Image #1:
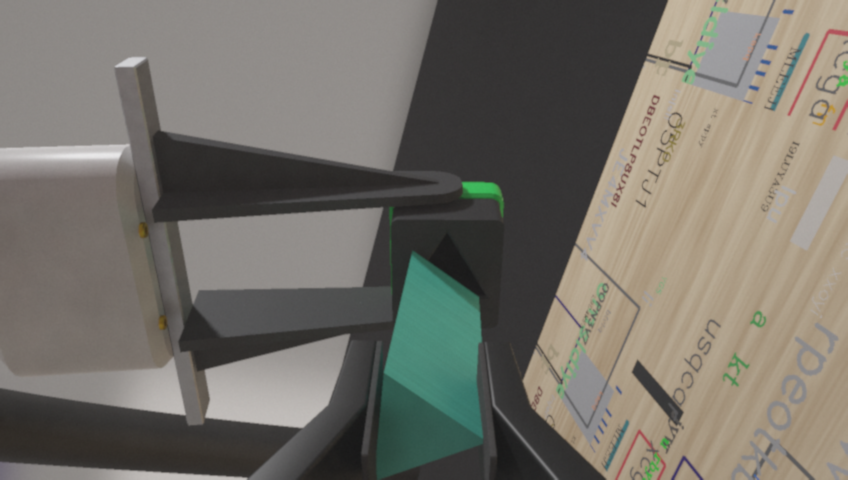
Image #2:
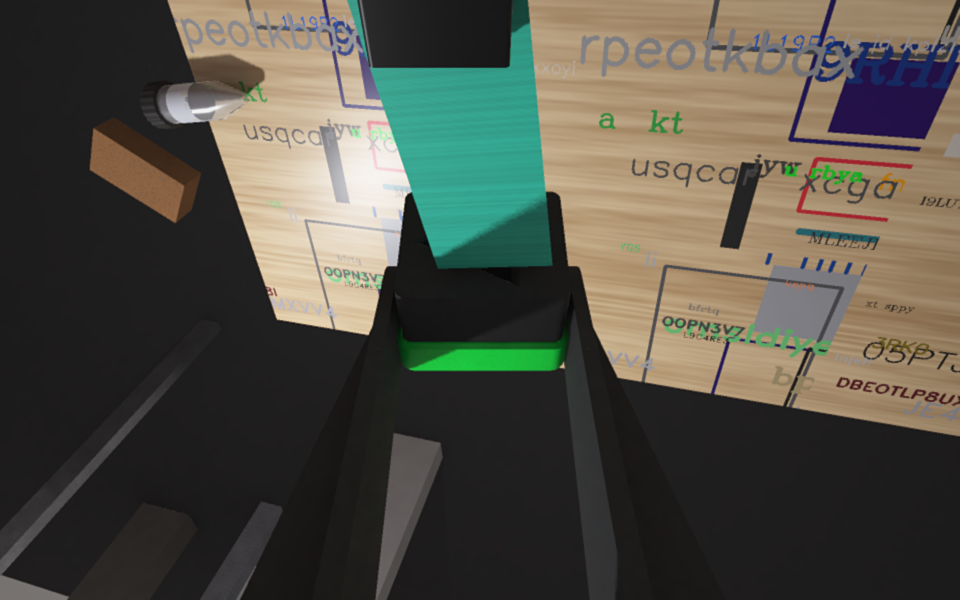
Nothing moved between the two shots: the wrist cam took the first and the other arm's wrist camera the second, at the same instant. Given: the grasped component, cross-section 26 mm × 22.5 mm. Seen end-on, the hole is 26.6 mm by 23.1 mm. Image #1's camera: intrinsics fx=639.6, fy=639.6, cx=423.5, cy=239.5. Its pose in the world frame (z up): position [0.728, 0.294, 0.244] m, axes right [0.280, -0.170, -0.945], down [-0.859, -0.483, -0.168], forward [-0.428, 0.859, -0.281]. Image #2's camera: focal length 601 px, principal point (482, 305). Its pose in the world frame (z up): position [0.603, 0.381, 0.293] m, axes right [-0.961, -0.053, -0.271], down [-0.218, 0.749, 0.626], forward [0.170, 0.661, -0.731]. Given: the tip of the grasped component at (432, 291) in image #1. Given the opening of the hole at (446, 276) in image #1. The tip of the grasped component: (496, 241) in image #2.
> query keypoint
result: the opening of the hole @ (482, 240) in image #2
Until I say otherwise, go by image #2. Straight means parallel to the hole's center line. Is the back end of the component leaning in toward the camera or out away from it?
toward
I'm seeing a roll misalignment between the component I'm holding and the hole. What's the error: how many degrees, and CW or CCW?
25° CCW
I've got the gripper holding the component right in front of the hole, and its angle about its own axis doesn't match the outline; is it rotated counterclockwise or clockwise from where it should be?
It's rotated 25° counterclockwise from where it should be.
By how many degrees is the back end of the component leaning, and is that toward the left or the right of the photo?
9°, toward the left.
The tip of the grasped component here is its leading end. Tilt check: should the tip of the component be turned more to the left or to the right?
left
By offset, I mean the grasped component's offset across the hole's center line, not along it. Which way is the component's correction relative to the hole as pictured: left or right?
Left
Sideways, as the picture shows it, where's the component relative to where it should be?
Too far right
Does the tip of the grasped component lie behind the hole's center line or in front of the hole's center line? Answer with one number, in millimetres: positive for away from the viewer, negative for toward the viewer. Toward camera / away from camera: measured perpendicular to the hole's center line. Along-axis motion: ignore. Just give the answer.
-4.5
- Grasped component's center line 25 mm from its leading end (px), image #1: (428, 324)
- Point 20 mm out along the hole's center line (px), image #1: (447, 309)
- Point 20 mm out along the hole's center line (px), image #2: (482, 175)
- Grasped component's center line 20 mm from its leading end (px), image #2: (483, 177)
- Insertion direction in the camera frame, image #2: [0.00, 0.61, 0.79]
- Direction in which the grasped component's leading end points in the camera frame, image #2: [0.15, 0.57, 0.81]
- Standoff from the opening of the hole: 4.4 mm
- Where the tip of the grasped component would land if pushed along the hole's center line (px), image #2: (496, 254)
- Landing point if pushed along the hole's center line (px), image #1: (432, 284)
